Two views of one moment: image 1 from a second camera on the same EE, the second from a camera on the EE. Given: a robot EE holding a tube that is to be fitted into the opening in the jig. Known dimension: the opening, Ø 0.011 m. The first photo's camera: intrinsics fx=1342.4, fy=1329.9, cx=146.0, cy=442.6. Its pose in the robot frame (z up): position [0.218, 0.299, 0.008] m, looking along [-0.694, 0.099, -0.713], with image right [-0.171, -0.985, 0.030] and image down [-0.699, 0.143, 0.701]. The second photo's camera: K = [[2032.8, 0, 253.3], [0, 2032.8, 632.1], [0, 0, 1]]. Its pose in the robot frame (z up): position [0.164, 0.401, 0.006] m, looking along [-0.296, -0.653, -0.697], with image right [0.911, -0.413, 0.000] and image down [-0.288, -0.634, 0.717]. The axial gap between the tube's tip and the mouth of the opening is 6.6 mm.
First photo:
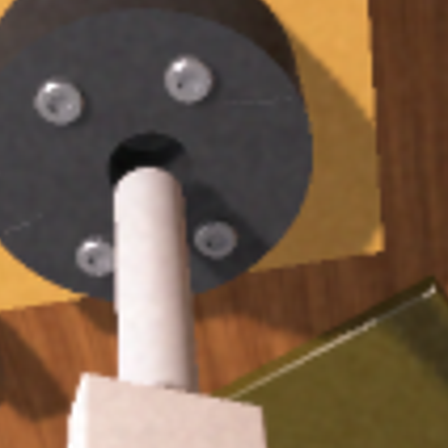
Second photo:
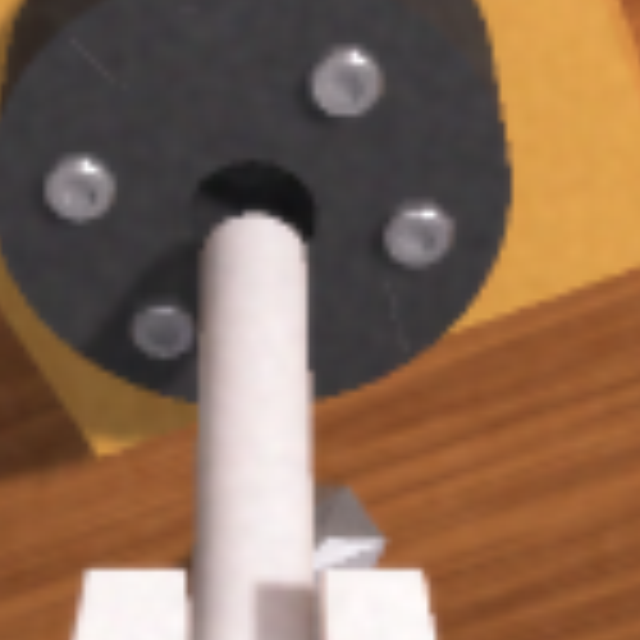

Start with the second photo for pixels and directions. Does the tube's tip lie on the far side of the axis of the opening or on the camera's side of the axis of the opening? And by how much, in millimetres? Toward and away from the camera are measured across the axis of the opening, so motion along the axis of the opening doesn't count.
0 mm

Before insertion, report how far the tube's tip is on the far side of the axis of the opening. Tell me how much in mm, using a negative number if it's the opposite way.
0
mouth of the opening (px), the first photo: [149, 169]
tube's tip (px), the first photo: [148, 196]
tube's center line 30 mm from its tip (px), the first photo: [157, 352]
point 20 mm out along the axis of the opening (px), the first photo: [155, 262]
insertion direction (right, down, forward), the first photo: [-0.03, -0.70, 0.71]
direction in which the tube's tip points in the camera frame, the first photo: [-0.03, -0.70, 0.71]
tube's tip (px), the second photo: [253, 258]
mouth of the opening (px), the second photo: [252, 216]
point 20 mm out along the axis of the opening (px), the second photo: [252, 363]
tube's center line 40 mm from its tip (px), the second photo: [253, 600]
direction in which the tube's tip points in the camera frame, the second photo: [0.00, -0.72, 0.70]
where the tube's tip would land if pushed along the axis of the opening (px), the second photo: [253, 212]
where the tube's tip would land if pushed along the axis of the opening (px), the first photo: [147, 168]
